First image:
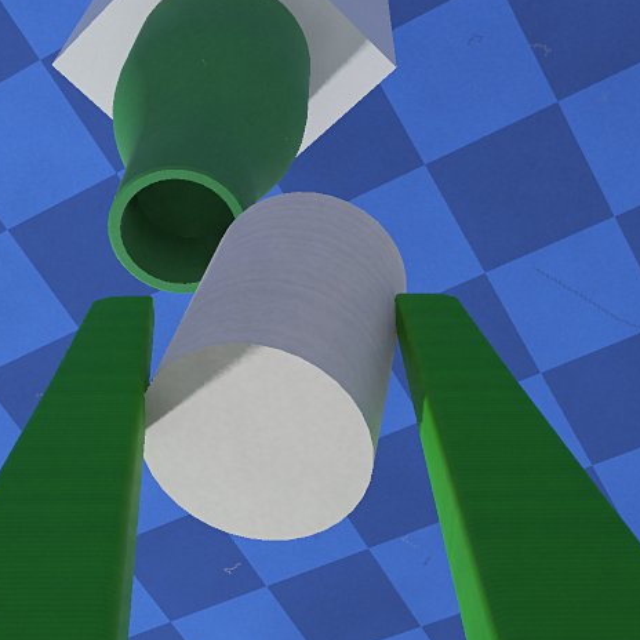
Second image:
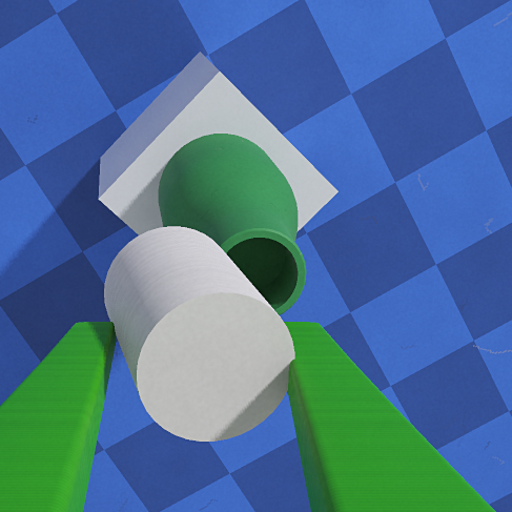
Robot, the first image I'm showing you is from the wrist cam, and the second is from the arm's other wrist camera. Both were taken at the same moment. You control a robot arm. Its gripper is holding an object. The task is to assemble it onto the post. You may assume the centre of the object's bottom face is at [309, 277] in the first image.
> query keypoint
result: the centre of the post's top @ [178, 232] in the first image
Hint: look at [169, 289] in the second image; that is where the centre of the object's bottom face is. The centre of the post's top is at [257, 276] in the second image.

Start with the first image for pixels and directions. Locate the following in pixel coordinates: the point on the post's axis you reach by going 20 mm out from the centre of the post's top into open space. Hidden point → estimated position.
[156, 320]

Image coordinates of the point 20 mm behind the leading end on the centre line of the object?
[276, 375]

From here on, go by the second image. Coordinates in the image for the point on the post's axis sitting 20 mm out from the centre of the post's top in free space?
[277, 318]

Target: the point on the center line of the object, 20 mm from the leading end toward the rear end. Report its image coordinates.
[197, 336]

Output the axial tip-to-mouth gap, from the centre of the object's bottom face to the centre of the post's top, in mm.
8.1

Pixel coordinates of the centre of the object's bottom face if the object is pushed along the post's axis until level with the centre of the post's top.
[166, 273]

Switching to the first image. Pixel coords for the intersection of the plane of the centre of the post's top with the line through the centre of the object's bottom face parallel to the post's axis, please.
[311, 244]

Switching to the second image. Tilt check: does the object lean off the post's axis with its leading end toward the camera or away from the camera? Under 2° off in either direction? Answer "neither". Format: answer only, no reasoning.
toward

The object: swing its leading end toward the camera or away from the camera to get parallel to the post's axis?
away
